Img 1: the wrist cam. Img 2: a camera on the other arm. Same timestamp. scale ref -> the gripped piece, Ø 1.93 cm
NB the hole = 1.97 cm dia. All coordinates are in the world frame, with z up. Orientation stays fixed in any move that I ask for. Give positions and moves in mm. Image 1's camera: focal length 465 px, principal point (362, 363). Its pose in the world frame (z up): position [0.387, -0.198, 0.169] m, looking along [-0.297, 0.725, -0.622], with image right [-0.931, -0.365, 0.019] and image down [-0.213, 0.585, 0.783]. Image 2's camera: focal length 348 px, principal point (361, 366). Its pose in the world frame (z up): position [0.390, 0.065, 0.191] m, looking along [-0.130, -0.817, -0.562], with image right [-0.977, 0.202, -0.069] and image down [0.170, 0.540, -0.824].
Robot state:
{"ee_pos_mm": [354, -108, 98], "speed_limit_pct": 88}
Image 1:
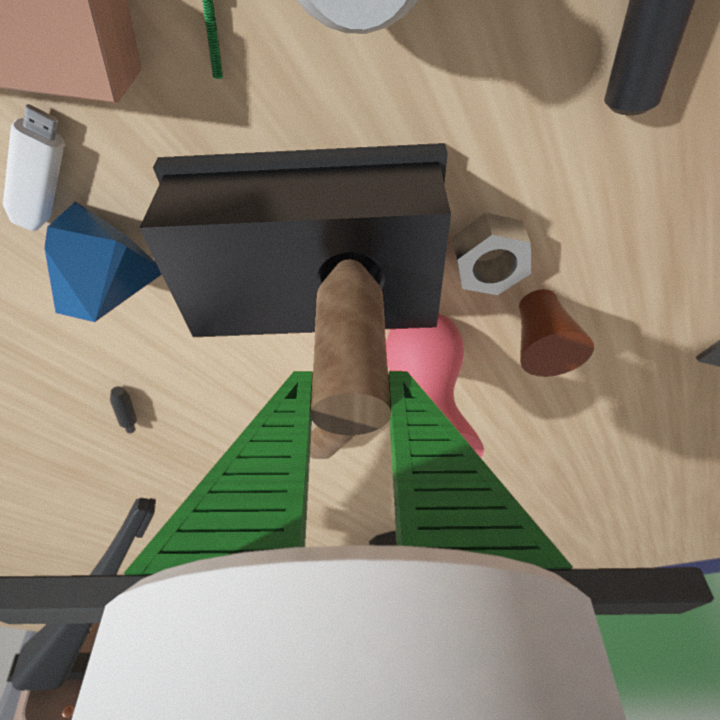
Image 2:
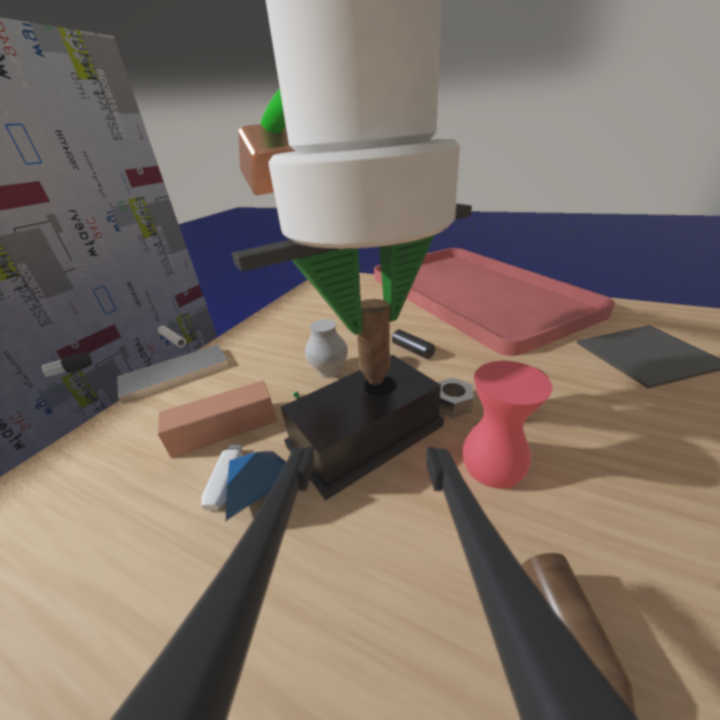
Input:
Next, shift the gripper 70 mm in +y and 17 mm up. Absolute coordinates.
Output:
[354, -38, 115]
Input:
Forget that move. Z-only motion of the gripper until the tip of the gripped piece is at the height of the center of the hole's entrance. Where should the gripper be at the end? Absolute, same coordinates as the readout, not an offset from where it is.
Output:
[354, -108, 97]
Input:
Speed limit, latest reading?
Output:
88%
